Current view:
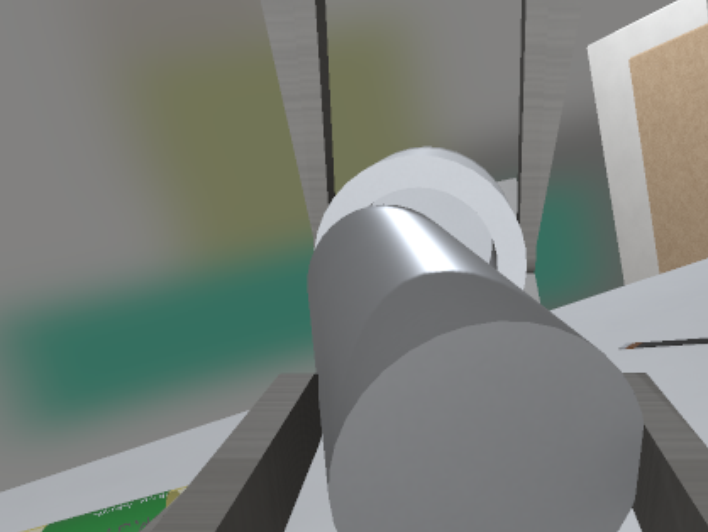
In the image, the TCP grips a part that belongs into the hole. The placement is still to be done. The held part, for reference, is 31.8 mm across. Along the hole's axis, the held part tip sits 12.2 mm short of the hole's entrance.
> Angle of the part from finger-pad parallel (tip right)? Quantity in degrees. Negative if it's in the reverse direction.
-13
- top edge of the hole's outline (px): (418, 187)
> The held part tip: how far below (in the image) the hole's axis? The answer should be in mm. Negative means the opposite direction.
+0.9
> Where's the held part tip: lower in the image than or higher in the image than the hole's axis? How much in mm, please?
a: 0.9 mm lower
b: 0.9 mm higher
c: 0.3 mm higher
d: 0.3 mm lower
a
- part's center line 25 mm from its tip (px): (405, 318)
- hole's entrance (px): (420, 268)
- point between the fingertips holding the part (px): (462, 396)
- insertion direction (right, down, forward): [0.01, -0.39, 0.92]
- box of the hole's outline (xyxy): [343, 188, 496, 341]
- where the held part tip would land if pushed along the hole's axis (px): (392, 272)
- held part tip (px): (386, 285)
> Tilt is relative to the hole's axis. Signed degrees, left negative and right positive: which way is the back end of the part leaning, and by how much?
+13°
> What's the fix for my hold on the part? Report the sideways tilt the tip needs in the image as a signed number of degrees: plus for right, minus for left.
13°
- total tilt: 13°
